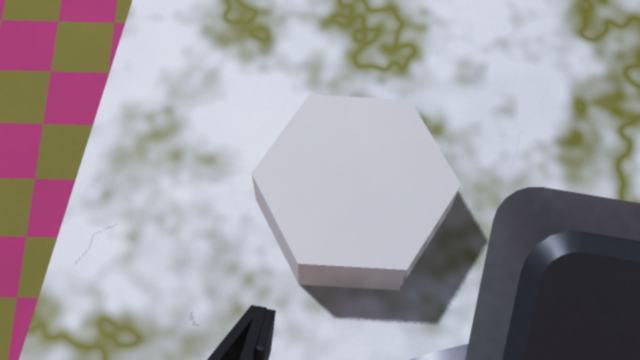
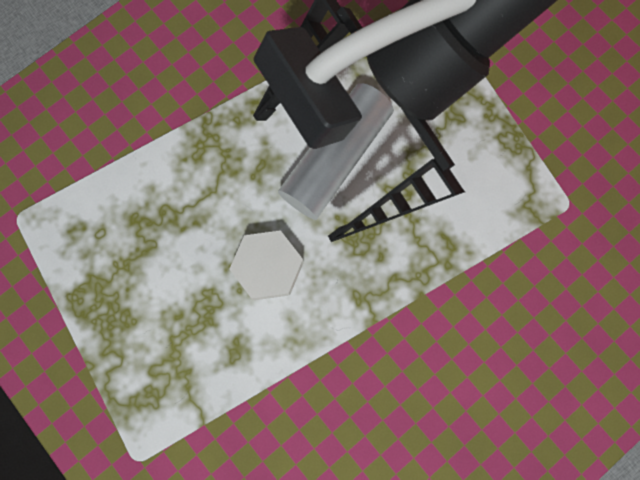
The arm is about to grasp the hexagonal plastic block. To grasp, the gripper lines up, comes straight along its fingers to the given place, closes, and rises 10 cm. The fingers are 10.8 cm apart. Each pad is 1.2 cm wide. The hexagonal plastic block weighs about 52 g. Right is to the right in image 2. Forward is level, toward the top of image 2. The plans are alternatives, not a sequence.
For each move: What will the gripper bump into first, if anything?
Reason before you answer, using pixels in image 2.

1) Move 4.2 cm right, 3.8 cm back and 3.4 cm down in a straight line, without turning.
Path of the gripper's tip: [295, 176] to [347, 232]
Height above the table: 6.1 cm to 2.6 cm
After 4.6 cm, a finger hits the steel rod at [302, 161].
Answer: The steel rod

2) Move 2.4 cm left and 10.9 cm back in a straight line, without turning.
Path of the gripper's tip: [295, 176] to [262, 317]
Height above the table: 6.1 cm to 6.1 cm
Nothing is in the way.
Answer: Nothing
